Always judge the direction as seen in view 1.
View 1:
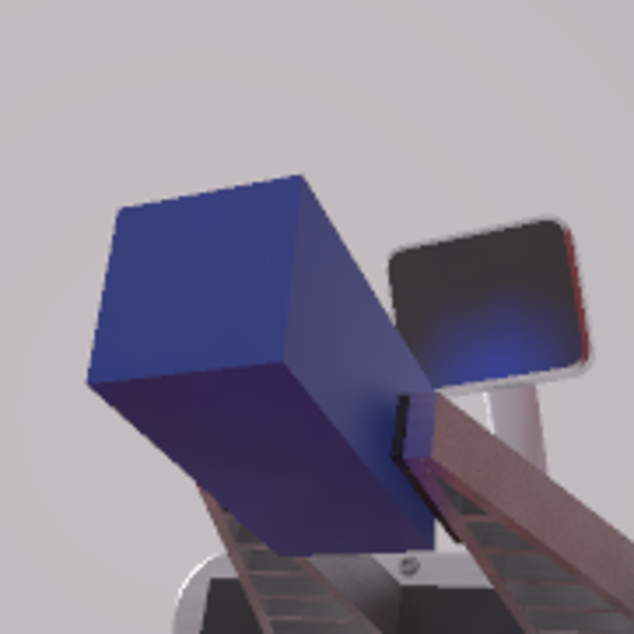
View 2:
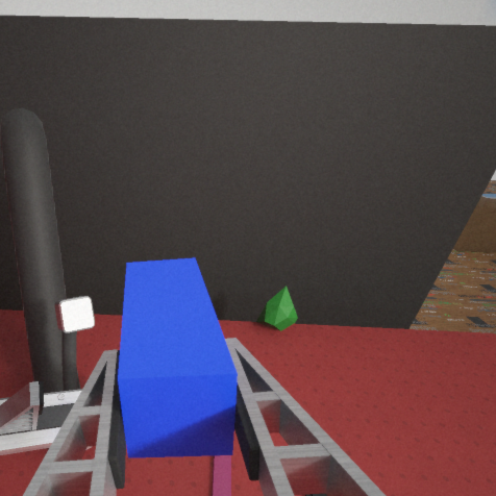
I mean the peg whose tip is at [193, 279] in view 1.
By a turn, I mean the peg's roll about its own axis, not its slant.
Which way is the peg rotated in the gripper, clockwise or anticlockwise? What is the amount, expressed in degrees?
Anticlockwise, 3 degrees
